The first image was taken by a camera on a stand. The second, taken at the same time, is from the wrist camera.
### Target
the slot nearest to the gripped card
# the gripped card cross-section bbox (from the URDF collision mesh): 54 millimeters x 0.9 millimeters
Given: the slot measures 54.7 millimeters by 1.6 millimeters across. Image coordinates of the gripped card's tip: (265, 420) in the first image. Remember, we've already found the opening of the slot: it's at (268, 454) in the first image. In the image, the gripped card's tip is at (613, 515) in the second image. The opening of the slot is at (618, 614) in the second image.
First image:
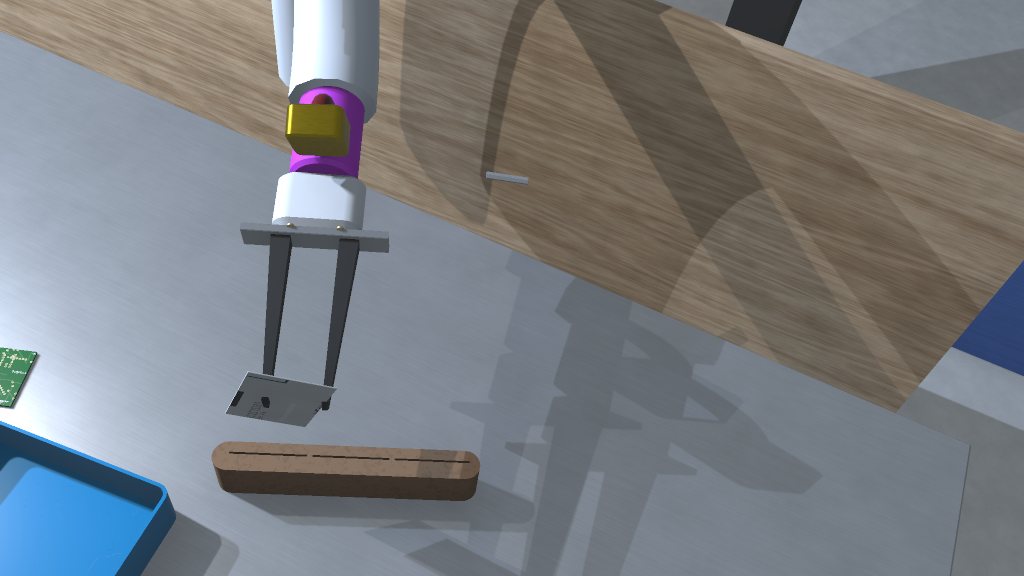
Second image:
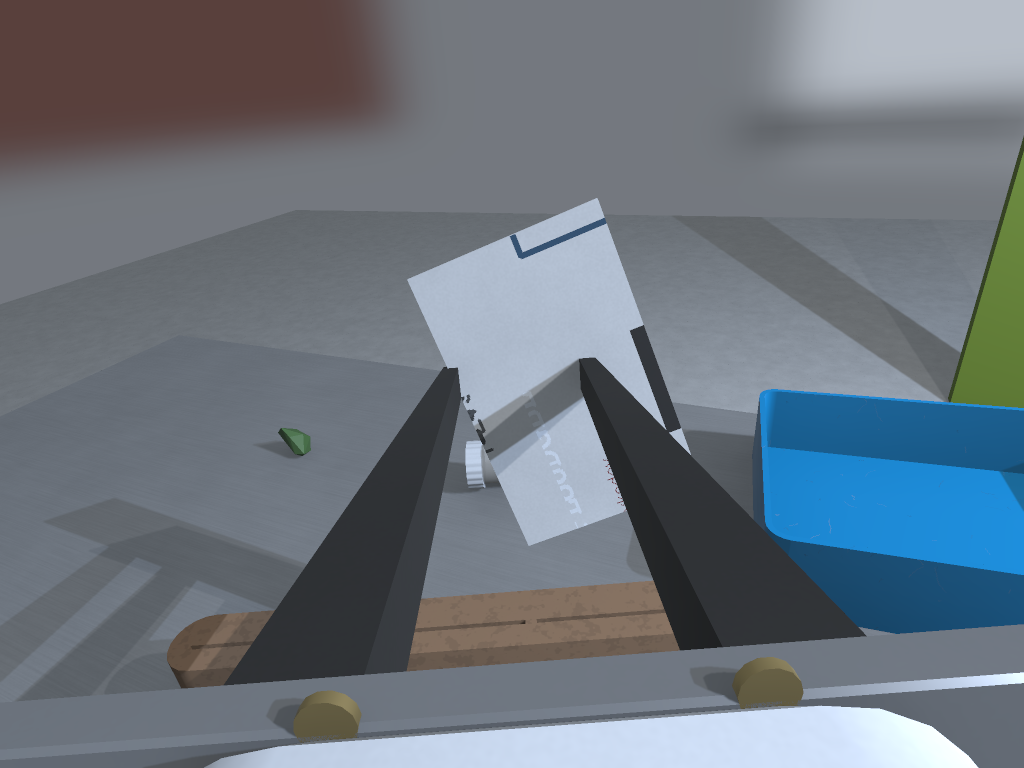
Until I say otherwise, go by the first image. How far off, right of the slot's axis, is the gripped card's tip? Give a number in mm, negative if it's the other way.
2.6
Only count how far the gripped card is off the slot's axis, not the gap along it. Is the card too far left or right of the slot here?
right
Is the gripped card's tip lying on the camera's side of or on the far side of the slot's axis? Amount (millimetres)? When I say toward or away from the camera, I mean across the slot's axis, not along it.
1.5 mm to the far side
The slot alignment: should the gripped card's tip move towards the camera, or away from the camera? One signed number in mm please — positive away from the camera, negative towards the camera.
-1.5
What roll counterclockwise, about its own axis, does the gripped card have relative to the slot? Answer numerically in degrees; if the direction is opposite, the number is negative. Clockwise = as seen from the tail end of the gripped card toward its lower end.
0
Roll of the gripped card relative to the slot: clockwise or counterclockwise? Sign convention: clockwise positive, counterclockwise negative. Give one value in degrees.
0
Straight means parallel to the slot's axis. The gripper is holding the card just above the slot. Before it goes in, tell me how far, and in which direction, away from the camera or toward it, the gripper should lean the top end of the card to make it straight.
17 degrees, away from the camera
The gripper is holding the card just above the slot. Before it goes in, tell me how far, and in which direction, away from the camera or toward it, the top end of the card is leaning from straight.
17 degrees, toward the camera
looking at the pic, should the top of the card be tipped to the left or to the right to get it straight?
left
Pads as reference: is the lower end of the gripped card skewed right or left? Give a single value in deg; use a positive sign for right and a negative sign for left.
-18
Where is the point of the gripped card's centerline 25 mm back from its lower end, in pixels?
(273, 409)
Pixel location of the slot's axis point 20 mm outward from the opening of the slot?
(265, 440)
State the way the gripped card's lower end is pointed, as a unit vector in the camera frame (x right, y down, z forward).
[-0.41, 0.40, 0.82]
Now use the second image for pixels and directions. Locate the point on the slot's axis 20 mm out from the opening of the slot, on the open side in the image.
(618, 569)
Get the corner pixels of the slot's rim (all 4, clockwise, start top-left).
(538, 618), (698, 606), (699, 610), (539, 622)
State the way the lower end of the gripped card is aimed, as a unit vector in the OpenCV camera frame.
[0.38, 0.89, 0.24]
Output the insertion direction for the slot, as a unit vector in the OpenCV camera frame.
[0.08, 0.88, 0.46]
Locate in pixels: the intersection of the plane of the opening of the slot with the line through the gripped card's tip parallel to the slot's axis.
(613, 620)
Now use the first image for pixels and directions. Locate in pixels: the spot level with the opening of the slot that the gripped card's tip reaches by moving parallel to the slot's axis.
(271, 451)
